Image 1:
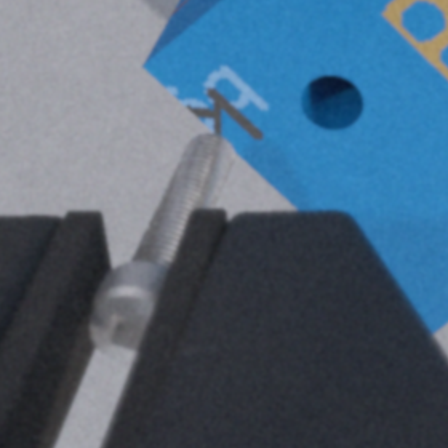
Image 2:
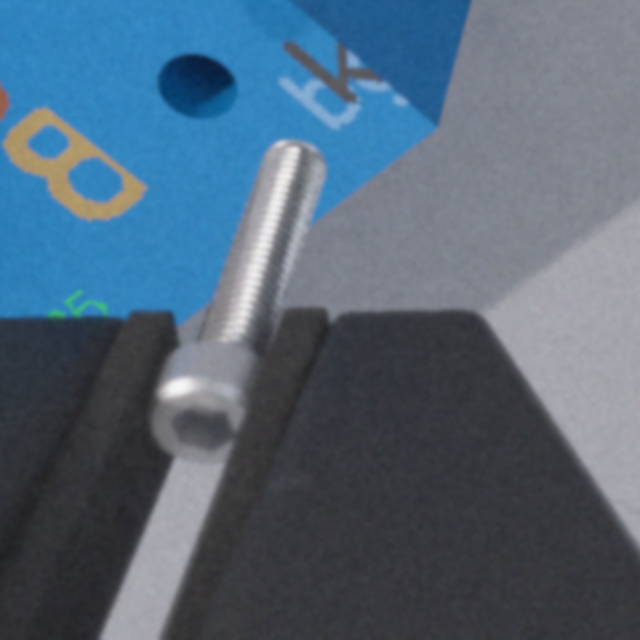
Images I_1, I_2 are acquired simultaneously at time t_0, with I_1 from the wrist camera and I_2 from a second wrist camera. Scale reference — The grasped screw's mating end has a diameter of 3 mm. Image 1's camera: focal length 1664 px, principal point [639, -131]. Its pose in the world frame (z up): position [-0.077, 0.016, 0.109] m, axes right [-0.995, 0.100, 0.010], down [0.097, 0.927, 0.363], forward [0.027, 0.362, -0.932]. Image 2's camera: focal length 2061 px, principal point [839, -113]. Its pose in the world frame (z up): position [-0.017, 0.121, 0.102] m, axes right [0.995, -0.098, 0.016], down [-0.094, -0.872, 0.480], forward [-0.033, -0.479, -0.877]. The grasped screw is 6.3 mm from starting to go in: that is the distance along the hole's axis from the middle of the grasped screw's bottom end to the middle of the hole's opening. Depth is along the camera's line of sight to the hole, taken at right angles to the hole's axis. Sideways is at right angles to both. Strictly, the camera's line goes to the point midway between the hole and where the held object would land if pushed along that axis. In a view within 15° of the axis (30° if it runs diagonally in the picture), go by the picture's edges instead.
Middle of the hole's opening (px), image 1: [332, 102]
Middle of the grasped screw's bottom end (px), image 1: [210, 153]
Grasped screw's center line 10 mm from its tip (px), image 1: [167, 247]
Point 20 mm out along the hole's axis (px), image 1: [270, 292]
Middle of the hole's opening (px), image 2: [197, 86]
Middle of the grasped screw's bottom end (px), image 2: [295, 163]
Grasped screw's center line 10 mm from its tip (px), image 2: [246, 305]
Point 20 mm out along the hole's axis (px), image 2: [73, 359]
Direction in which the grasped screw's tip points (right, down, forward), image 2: [-0.02, -0.49, 0.87]
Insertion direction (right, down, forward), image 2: [-0.02, -0.48, 0.88]
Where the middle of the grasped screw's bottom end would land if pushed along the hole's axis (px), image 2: [322, 88]
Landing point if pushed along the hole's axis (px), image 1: [233, 101]
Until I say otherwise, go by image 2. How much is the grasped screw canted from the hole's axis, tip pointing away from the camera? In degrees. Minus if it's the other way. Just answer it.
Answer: -1
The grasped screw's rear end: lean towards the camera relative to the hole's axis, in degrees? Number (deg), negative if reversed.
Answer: -1
